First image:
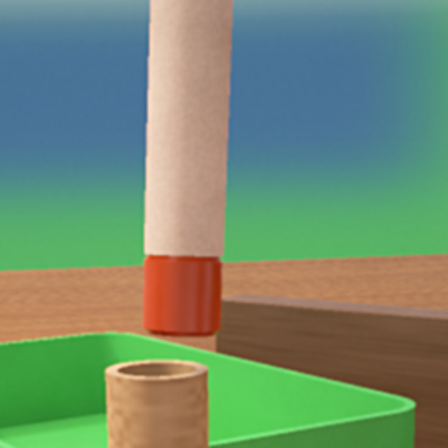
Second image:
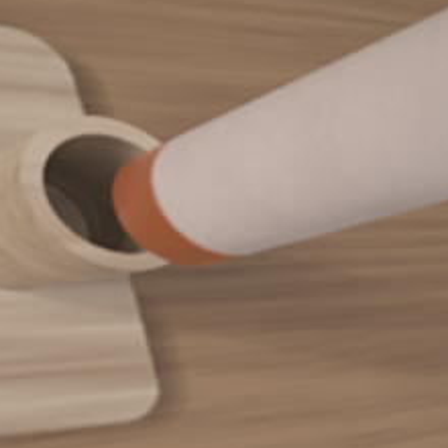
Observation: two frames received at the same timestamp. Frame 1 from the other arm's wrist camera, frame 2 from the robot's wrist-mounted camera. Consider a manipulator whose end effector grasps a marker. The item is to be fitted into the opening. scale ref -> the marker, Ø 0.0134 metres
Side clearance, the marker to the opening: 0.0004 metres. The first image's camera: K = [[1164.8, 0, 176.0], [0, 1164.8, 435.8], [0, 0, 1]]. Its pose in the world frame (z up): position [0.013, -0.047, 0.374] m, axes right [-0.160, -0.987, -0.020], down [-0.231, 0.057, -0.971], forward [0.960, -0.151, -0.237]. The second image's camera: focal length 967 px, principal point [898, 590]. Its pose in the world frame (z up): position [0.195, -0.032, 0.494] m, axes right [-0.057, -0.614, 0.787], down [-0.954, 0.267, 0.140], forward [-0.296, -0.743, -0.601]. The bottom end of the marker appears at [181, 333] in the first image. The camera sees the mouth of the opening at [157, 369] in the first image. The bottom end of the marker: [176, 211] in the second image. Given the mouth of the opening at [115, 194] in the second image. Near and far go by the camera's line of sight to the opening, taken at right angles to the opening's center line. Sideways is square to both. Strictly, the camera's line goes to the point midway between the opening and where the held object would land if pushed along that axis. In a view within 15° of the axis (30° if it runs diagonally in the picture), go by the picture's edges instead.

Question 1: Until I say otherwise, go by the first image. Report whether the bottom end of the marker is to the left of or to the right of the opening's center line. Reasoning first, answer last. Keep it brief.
Leading end at [181, 333], opening at [157, 369]
Gap along the axis ≈ 6.4 mm
Pushed straight in, it lands at [182, 370]
Its miss has a component of 25.2 px right
Scale that way ≈ 5.73 px/mm
Offset = 25.2 / 5.73 = 4.4 mm
=> right
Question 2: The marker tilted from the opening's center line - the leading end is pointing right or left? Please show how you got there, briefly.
Leading end at [181, 333]
50 mm back along its center line: [190, 30]
If it were straight, that would be at [175, 28]
The difference has a component of 15.5 px right
At about 6.12 px/mm, that's 15.5 / 6.12 = 2.5 mm
Its tail end leans asin(2.5 / 50) = 3° that way, so its leading end points left
=> left
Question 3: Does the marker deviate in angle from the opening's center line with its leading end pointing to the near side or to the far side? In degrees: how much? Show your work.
If it were straight, the marker would be seen about 81° from end-on
It's seen about 84° from end-on
Its tail end leans 84 - 81 = 3° to the far side, so its leading end points to the near side
=> 3 deg to the near side
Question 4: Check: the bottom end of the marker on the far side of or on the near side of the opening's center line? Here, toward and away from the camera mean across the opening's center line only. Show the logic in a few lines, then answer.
The first image: leading end at [181, 333], opening at [157, 369]
The second image: leading end at [176, 211], opening at [115, 194]
Let g be the gap along the axis, d the offset away from the first image's camera, and s the offset to the right in the first image
s ≈ 4.4 mm
In the first image it looks 6.0 mm out along the axis: 0.98 g + 0.18 d = 6.0
In the second image it looks 3.7 mm across the axis (down is positive): -0.86 d + 0.5 s = 3.7
Solving: g = 6.4 mm, d = -1.7 mm
=> near side
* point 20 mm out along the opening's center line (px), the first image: [154, 254]
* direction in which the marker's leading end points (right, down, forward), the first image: [-0.03, 0.98, 0.18]
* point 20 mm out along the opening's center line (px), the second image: [169, 176]
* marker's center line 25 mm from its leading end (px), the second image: [265, 179]
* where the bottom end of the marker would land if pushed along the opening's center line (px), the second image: [159, 216]
